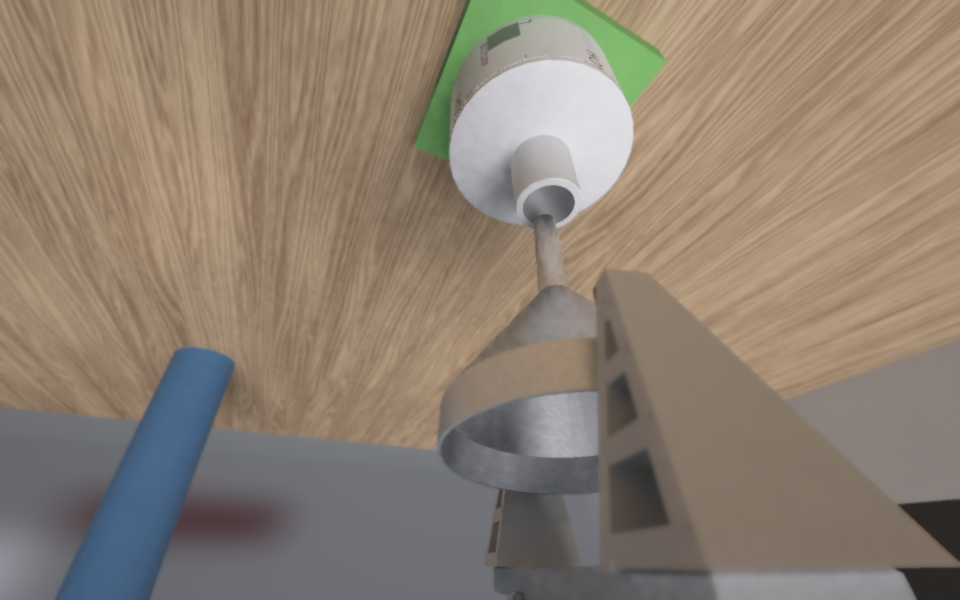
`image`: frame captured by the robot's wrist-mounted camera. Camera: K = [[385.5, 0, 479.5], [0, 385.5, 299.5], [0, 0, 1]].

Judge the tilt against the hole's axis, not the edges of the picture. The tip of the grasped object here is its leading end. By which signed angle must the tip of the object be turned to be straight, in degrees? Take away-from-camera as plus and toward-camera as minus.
-5°
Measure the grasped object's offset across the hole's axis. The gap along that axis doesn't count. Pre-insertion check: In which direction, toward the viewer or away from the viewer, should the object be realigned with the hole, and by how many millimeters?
Toward the viewer, 5.0 mm
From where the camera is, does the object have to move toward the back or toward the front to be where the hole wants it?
front
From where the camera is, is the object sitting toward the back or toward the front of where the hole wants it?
back
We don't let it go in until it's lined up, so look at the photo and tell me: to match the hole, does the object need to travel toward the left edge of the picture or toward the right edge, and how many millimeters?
Toward the right edge, 2.5 mm
